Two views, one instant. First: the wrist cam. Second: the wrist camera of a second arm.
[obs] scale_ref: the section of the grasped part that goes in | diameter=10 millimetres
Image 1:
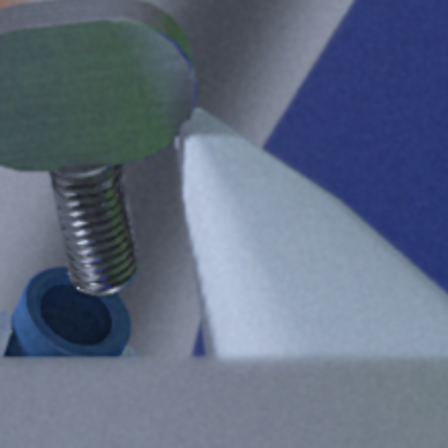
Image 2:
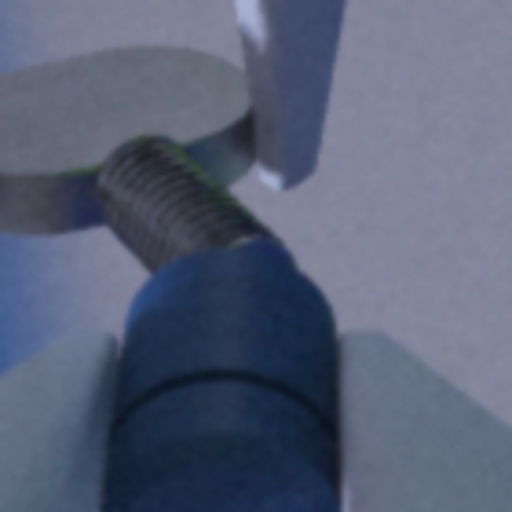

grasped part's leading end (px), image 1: (104, 271)
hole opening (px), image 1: (78, 309)
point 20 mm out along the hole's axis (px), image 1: (130, 207)
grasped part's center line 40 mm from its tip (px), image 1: (61, 26)
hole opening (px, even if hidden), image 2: (231, 335)
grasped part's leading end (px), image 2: (248, 292)
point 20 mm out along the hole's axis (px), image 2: (238, 200)
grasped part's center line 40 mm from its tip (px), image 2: (60, 97)
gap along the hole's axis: 7 mm
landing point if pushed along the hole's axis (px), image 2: (246, 344)
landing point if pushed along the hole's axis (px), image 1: (86, 306)
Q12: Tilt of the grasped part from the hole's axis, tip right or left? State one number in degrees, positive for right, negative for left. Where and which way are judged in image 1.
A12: 27
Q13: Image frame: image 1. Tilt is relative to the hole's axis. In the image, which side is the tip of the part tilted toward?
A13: Right
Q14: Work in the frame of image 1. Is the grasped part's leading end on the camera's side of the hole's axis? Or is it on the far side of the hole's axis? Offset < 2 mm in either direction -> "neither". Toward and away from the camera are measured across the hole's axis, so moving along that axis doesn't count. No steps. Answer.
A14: neither
